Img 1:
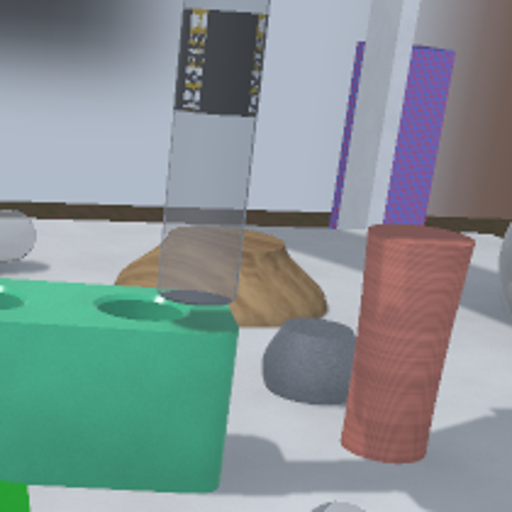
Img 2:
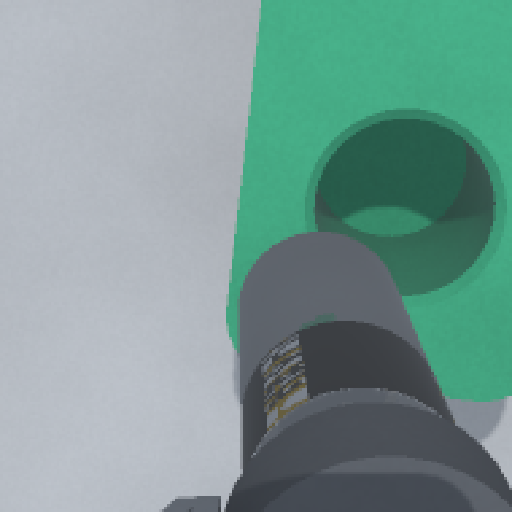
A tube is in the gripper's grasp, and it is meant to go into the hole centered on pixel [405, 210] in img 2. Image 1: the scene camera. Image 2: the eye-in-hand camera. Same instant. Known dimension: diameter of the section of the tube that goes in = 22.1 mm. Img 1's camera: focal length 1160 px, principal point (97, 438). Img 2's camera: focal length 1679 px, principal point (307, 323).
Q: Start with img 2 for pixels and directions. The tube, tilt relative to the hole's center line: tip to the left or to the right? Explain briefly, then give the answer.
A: Tip at (318, 308)
50 mm back along its center line: (342, 419)
If it were straight, that would be at (321, 417)
The difference has a component of 21.6 px to the right
At about 9.2 px/mm, that's 21.6 / 9.2 = 2.3 mm
Its tail end leans asin(2.3 / 50) = 3° that way, so its tip points to the left
Answer: left

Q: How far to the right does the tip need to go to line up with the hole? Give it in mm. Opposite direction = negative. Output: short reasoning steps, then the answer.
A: Tip at (318, 308), hole at (405, 210)
Gap along the axis ≈ 6.5 mm
Pushed straight in, it lands at (317, 298)
Its miss has a component of 86.7 px to the left
Scale that way ≈ 7.12 px/mm
Offset = 86.7 / 7.12 = 12.2 mm
Answer: 12.2

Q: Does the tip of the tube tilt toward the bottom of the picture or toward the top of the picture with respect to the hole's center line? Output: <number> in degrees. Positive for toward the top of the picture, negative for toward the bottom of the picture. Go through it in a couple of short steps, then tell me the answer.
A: Tip at (318, 308)
50 mm back along its center line: (342, 419)
If it were straight, that would be at (321, 417)
The difference has a component of 2.0 px toward the bottom of the picture
At about 8.79 px/mm, that's 2.0 / 8.79 = 0.2 mm
Its tail end leans asin(0.2 / 50) = 0° that way
Answer: 0

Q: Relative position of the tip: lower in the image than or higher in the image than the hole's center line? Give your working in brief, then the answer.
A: Tip at (318, 308), hole at (405, 210)
Gap along the axis ≈ 6.5 mm
Pushed straight in, it lands at (317, 298)
Its miss has a component of 88.0 px toward the bottom of the picture
Scale that way ≈ 6.98 px/mm
Offset = 88.0 / 6.98 = 12.6 mm
Answer: lower
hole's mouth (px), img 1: (141, 307)
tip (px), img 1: (196, 297)
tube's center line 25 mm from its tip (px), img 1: (205, 207)
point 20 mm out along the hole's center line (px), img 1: (148, 238)
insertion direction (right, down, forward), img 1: [-0.08, 0.92, 0.37]
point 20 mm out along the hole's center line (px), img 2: (414, 238)
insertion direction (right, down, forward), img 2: [0.00, -0.25, 0.97]
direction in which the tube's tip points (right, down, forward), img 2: [-0.05, -0.25, 0.97]
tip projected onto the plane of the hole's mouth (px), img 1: (193, 320)
